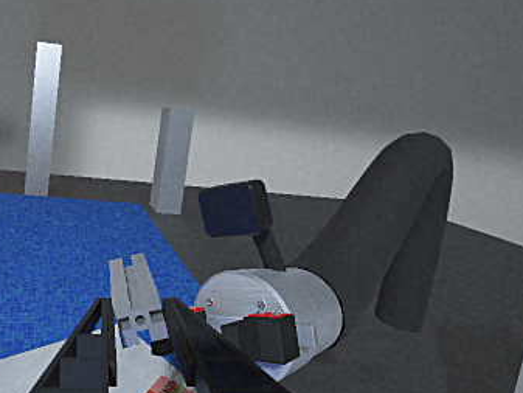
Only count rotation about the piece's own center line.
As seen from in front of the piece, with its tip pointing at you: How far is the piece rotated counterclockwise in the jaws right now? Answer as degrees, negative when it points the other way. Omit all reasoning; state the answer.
-13

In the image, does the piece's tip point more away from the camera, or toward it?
away
